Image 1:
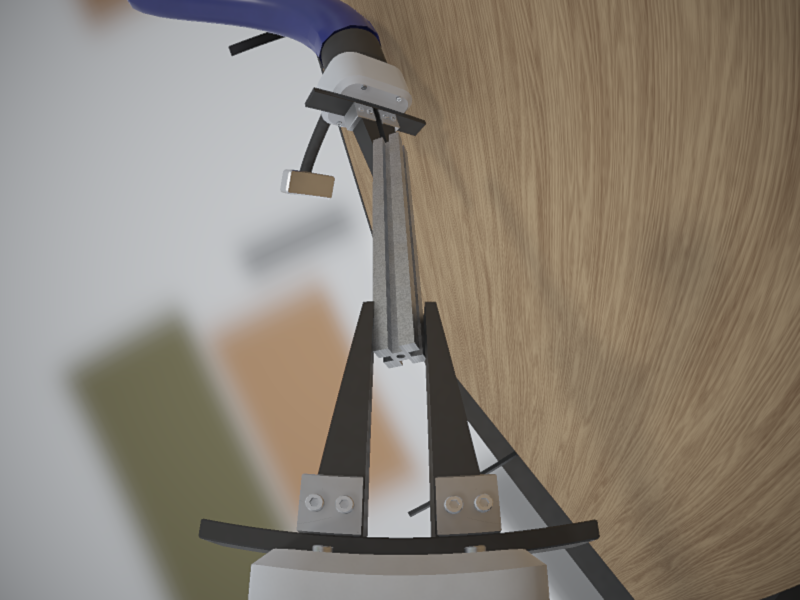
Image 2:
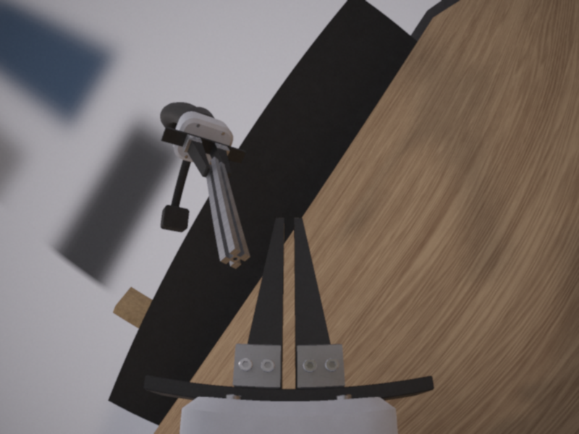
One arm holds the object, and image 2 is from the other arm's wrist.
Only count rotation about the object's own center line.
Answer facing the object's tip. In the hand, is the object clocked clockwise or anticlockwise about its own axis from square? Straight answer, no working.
Clockwise
